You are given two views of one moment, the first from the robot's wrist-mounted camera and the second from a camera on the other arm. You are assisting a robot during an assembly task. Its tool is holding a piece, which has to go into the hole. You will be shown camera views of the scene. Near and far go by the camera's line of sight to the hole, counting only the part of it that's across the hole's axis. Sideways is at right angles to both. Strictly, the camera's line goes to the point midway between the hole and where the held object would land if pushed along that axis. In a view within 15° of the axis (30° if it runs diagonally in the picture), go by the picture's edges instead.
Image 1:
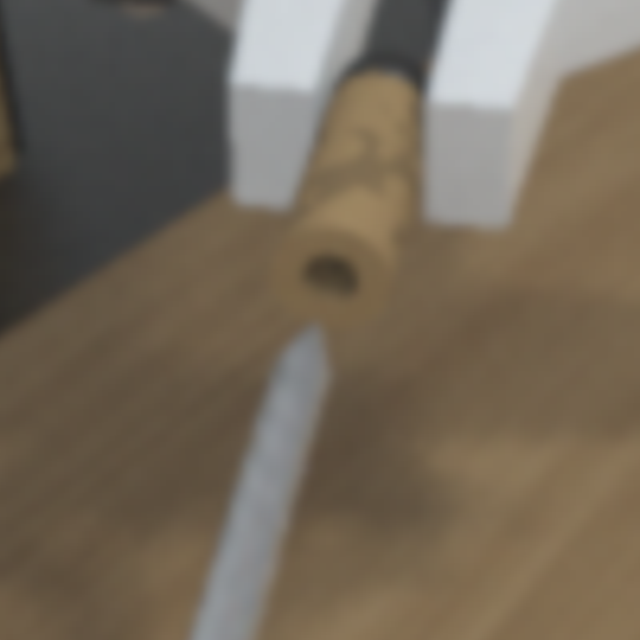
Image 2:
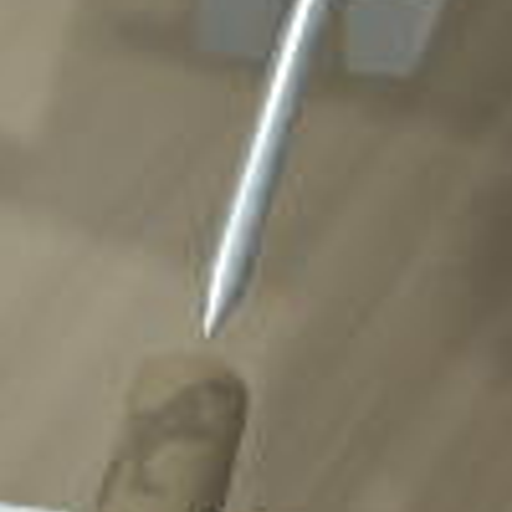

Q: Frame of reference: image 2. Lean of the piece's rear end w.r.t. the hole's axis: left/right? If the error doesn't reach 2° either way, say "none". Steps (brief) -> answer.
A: Leading end at x=206, y=337
30 mm back along its center line: x=287, y=73
If it were straight, that would be at x=285, y=72
The difference has a component of 2.2 px right
At about 12.49 px/mm, that's 2.2 / 12.49 = 0.2 mm
Its rear end leans asin(0.2 / 30) = 0° that way
=> none
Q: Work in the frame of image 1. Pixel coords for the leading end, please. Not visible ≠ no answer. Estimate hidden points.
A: x=316, y=325
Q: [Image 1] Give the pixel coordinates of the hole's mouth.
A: x=330, y=278
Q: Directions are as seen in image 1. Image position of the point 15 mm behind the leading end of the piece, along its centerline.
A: x=269, y=479
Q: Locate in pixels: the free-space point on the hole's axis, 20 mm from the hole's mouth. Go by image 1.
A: x=271, y=479
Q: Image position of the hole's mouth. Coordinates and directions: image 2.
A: x=191, y=393
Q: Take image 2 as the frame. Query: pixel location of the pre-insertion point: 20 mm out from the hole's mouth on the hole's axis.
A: x=248, y=195
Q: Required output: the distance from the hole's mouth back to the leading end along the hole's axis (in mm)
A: 5.2
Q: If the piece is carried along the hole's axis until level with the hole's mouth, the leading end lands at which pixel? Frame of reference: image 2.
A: x=191, y=392
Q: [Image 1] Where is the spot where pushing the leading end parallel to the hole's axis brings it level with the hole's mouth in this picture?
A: x=330, y=277
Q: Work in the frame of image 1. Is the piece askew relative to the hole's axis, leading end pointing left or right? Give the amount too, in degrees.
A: 0°
